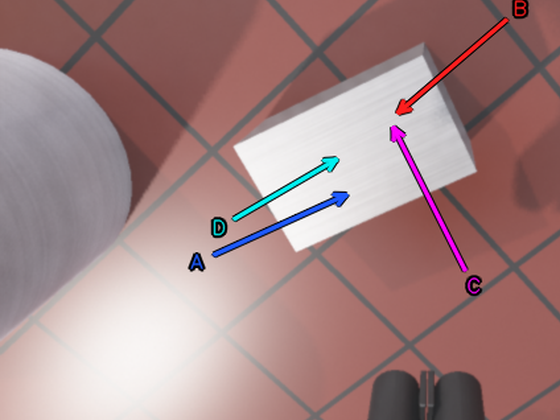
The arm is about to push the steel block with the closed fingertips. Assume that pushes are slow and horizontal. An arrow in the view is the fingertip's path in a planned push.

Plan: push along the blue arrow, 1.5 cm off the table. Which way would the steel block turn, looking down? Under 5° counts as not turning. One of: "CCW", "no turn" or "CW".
CCW
